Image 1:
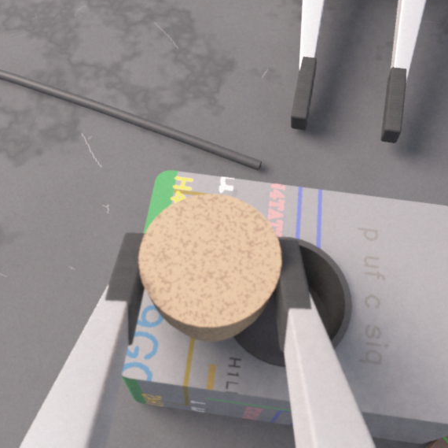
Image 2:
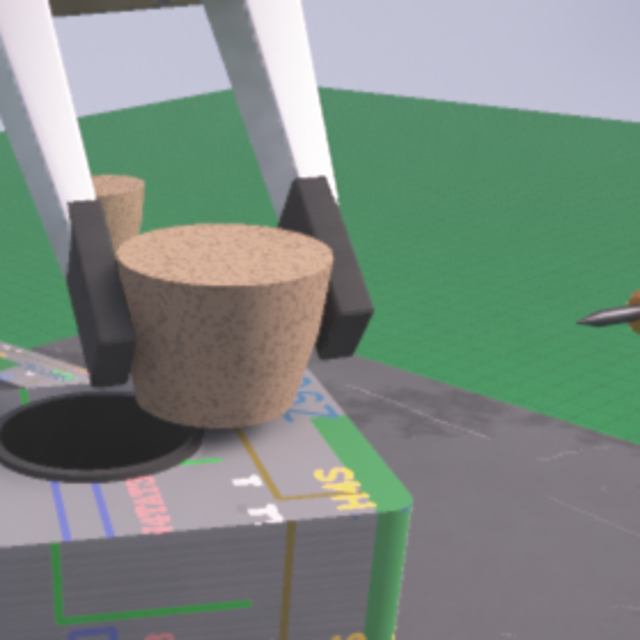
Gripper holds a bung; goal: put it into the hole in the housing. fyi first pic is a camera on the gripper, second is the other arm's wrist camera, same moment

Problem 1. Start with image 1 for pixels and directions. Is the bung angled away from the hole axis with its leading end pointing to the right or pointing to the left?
right
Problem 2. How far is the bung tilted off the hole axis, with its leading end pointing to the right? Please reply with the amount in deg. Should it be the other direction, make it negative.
+2
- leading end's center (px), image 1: (211, 291)
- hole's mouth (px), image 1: (286, 297)
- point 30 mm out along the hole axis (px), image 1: (302, 257)
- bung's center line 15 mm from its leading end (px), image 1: (210, 271)
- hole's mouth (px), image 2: (95, 429)
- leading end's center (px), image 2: (214, 396)
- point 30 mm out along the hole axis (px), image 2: (89, 255)
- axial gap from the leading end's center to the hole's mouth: 3.3 mm
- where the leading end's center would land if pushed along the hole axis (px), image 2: (213, 413)
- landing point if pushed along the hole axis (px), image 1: (211, 295)
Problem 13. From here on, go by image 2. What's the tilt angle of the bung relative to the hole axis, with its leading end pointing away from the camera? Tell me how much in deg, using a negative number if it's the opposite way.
+1
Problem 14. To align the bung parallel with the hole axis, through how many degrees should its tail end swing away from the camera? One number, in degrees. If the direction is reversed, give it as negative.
+1
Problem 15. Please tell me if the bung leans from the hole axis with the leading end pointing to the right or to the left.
left
